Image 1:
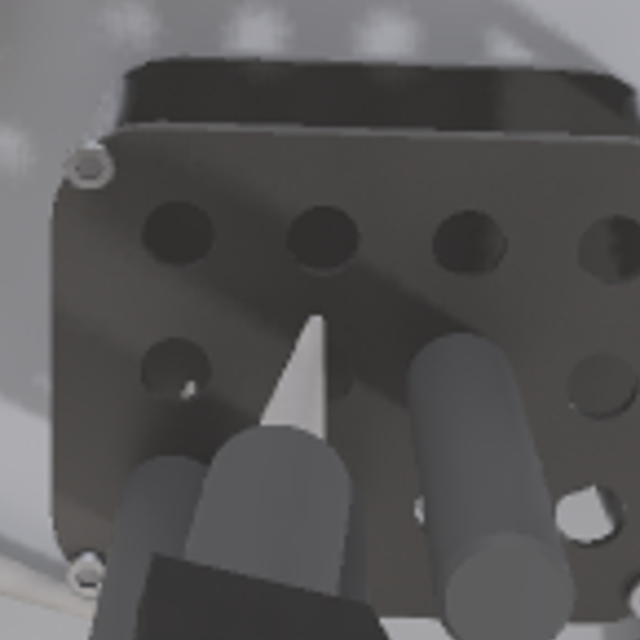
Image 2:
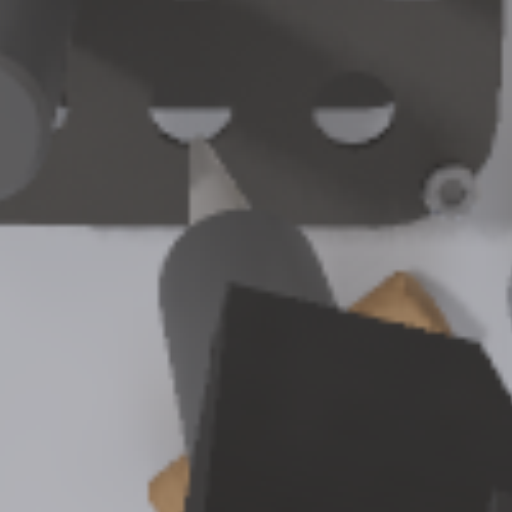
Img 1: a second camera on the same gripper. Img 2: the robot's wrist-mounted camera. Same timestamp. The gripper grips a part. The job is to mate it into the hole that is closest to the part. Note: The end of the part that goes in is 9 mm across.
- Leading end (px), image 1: (316, 321)
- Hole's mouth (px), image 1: (323, 240)
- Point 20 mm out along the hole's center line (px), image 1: (324, 284)
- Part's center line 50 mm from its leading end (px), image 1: (276, 498)
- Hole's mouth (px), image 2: (191, 109)
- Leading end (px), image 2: (198, 143)
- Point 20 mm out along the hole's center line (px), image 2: (189, 164)
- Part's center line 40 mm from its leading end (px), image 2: (232, 259)
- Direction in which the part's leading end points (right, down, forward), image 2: [-0.12, -0.23, 0.97]
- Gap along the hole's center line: 24 mm
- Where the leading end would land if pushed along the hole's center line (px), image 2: (199, 79)
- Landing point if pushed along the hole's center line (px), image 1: (315, 266)

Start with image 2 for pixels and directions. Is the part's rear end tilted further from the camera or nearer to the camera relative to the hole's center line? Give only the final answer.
Nearer

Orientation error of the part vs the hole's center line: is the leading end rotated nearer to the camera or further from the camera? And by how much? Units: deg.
Further, 3°

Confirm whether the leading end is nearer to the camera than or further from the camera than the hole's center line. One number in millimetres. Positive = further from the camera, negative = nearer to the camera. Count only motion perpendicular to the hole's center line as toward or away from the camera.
-4

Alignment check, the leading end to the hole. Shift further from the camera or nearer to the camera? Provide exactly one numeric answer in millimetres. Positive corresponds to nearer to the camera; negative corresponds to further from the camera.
-4

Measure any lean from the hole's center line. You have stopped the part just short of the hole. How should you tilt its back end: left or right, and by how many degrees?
Left, 5°

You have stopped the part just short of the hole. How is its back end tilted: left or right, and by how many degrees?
Right, 5°
